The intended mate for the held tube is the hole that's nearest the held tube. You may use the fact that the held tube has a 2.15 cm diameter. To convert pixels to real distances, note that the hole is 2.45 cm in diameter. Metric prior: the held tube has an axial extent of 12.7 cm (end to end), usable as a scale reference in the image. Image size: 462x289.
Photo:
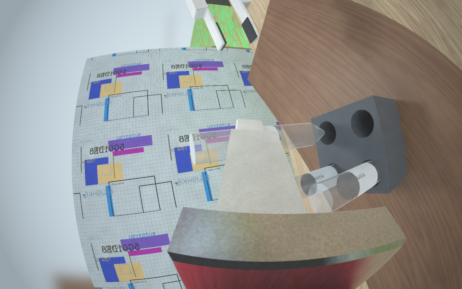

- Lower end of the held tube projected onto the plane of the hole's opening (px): (326, 132)
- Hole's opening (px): (326, 133)
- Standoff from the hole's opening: 6 mm
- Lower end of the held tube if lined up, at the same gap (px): (323, 133)
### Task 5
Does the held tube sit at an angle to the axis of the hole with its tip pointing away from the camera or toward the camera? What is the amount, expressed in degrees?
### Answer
0°
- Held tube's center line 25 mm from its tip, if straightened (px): (305, 135)
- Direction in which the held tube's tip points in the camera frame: [0.93, -0.12, 0.35]
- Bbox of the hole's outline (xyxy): [318, 121, 335, 145]
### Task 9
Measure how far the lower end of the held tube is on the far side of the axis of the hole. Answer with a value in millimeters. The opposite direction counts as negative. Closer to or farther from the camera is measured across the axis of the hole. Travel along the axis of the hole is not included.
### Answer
0
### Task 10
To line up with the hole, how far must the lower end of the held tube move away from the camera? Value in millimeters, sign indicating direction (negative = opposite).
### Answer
0
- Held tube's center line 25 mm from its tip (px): (305, 134)
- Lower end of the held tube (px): (322, 132)
